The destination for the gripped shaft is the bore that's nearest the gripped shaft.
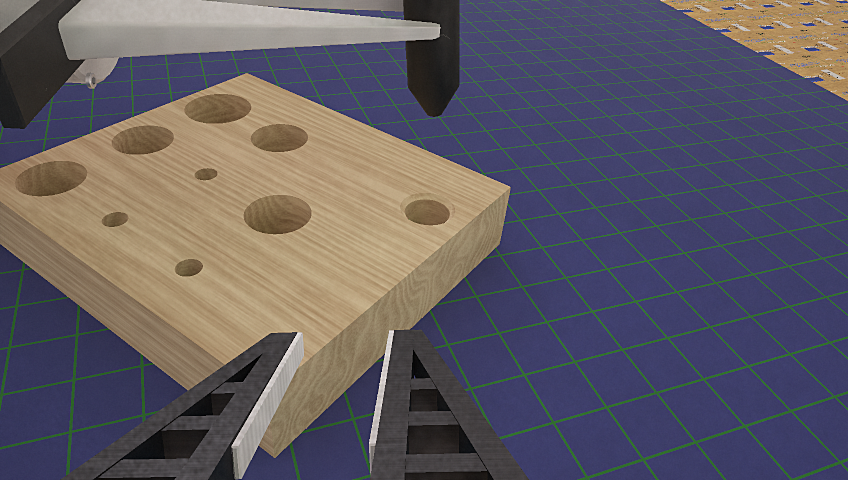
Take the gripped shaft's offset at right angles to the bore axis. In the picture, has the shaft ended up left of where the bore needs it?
Yes

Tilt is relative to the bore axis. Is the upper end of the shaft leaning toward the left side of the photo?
Yes

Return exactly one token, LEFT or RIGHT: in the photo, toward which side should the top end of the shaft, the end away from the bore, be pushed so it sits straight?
RIGHT

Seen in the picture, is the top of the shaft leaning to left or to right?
left
